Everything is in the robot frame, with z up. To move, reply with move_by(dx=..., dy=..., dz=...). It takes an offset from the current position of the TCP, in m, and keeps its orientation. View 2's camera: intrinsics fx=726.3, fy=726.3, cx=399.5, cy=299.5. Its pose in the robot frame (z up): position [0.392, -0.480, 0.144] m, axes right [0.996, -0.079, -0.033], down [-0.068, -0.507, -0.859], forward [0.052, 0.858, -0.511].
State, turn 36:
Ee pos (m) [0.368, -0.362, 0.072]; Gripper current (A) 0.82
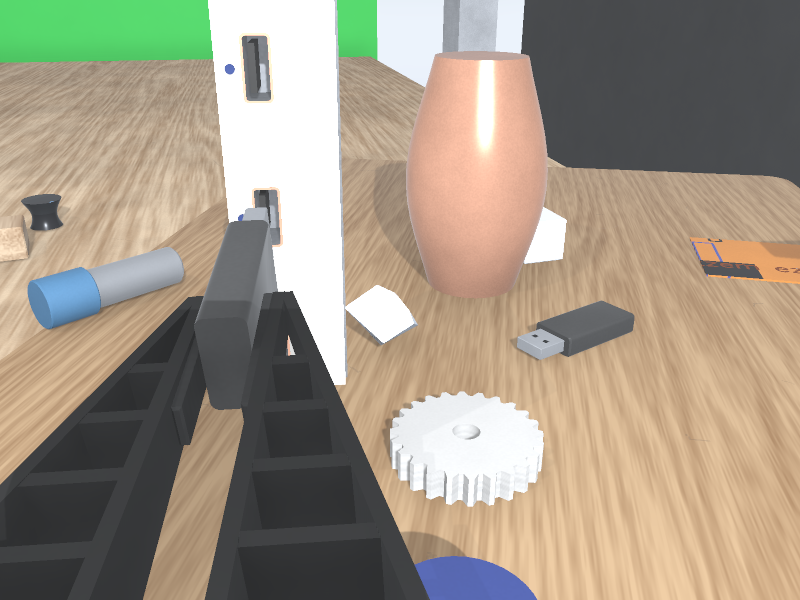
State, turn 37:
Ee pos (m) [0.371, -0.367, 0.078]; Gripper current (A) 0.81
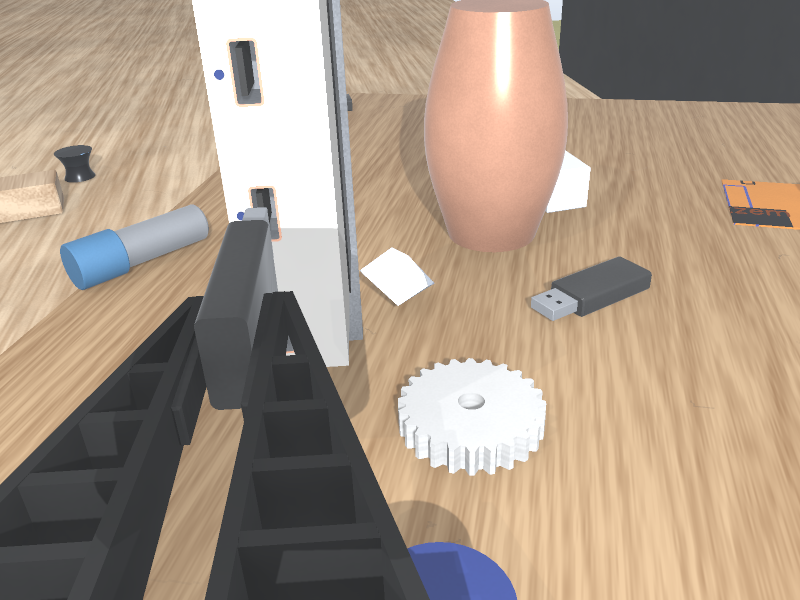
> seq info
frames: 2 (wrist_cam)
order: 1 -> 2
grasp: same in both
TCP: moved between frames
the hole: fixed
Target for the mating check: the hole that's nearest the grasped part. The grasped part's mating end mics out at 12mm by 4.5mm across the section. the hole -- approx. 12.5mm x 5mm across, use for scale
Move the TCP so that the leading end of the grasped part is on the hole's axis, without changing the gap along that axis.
move_by(dx=0.000, dy=0.000, dz=0.000)
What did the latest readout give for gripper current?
0.81 A
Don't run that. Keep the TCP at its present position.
move_by(dx=0.000, dy=0.000, dz=0.000)
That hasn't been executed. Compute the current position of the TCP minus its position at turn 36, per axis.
[0.003, -0.005, 0.006]
